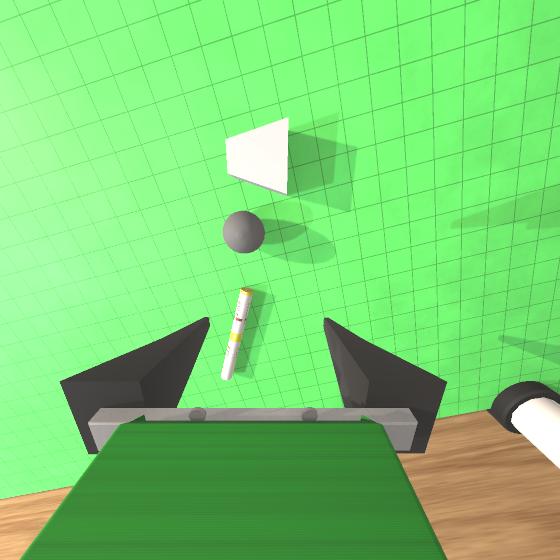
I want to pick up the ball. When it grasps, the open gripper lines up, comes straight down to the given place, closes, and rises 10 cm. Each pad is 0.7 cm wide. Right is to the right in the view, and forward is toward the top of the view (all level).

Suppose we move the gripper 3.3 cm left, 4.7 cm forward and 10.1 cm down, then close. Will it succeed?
No

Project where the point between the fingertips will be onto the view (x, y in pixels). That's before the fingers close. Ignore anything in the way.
(239, 231)

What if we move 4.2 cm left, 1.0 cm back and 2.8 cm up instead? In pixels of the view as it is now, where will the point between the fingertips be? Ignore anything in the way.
(184, 365)

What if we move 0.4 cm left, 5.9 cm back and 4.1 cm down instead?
(266, 357)
